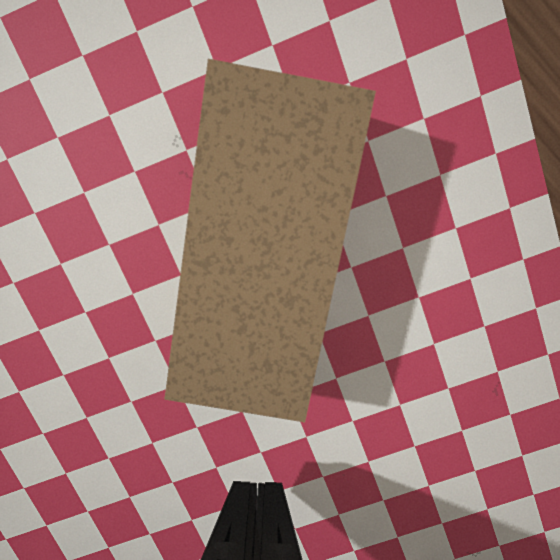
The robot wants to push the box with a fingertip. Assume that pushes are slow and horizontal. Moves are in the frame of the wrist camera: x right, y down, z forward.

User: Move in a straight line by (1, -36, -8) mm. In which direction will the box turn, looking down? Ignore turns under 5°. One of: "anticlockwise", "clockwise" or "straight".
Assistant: straight

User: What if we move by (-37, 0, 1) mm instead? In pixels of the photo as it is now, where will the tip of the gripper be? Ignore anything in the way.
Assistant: (115, 494)

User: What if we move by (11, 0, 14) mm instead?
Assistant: (298, 470)

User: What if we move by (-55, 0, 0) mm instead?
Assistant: (43, 496)
